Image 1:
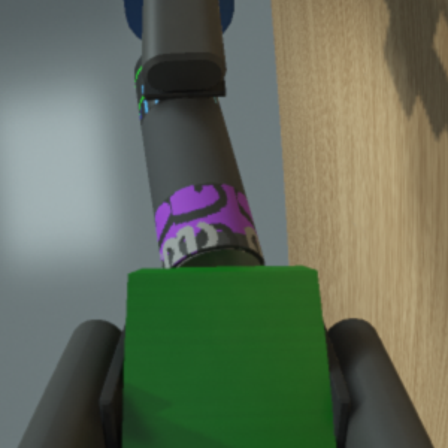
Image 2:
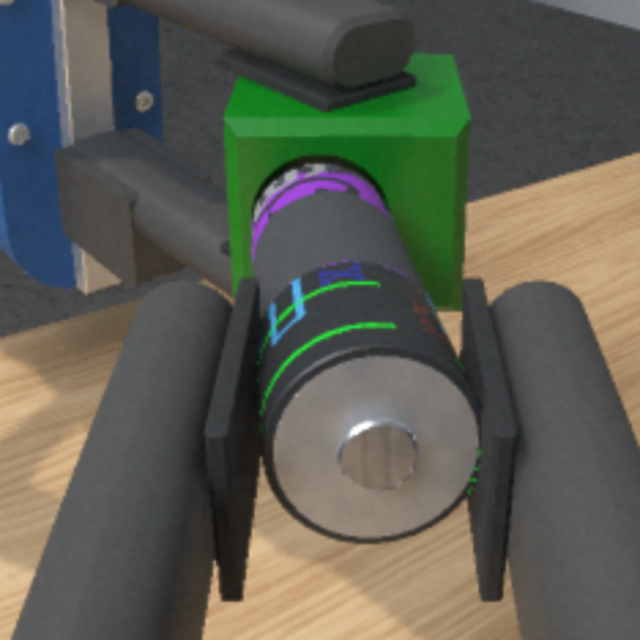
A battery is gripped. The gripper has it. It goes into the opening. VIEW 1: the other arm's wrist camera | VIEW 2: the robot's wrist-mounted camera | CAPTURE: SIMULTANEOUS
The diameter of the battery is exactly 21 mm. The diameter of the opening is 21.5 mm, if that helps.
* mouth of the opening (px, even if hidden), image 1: (215, 296)
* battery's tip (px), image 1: (215, 277)
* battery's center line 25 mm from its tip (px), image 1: (196, 187)
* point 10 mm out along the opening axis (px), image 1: (214, 252)
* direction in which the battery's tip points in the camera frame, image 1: [0.19, 0.81, -0.55]
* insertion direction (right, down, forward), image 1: [0.04, 0.88, -0.47]
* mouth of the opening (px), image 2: (320, 218)
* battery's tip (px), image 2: (320, 230)
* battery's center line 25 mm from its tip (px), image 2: (334, 286)
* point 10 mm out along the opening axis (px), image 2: (318, 247)
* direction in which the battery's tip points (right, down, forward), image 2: [-0.11, -0.26, 0.96]
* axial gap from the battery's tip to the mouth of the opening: 4.3 mm
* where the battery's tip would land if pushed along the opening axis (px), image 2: (321, 219)
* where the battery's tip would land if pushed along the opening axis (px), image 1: (216, 296)
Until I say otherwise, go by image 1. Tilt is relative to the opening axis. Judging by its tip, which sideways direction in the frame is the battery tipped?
Right
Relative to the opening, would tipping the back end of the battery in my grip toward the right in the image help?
Yes
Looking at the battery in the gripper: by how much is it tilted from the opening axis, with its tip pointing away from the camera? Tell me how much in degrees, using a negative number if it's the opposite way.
-6.1
